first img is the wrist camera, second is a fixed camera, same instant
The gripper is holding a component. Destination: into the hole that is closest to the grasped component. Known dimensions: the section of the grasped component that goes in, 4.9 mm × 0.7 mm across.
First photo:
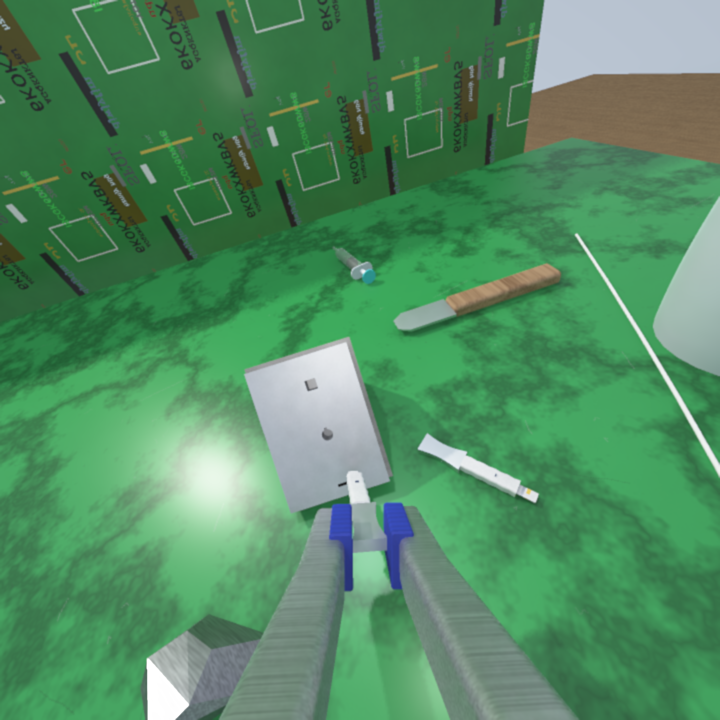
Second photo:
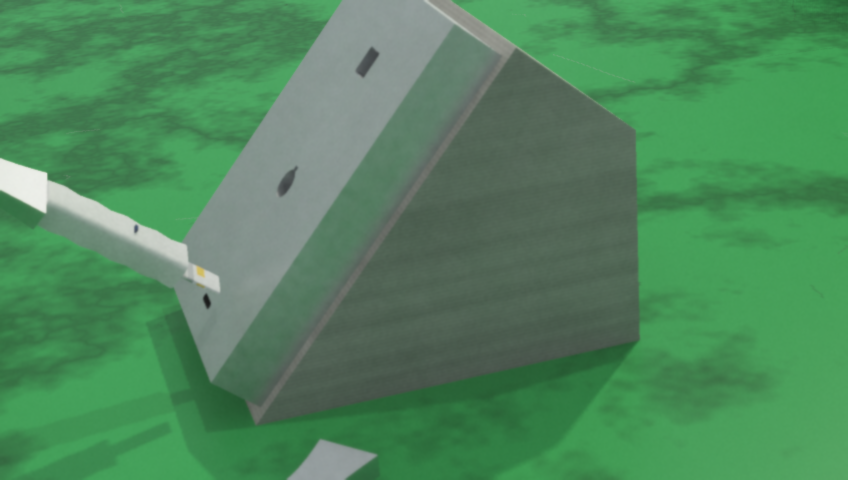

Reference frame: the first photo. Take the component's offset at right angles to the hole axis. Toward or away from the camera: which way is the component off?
Toward the camera

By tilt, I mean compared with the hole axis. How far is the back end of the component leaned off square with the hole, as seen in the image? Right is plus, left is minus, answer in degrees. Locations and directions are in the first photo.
3.9°

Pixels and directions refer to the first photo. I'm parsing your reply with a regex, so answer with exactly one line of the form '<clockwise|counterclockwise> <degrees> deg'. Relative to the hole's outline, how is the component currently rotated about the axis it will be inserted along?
clockwise 16.8 deg

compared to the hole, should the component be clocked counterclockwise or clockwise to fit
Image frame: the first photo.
counterclockwise

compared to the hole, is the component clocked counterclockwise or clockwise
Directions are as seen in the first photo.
clockwise

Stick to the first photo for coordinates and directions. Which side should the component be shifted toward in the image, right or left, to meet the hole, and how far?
Left, 4.9 mm

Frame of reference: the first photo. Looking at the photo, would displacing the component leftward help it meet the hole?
Yes
